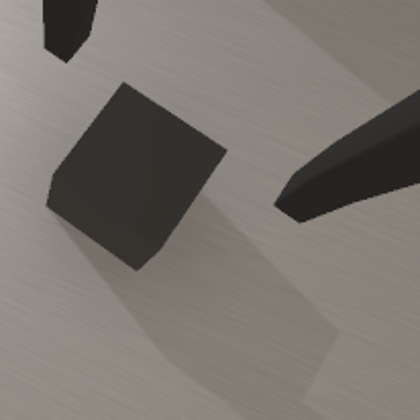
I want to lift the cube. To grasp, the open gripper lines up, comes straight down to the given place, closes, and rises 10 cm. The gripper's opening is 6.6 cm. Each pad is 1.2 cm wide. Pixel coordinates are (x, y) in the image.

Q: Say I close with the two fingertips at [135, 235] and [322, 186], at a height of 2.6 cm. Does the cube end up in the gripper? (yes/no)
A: no
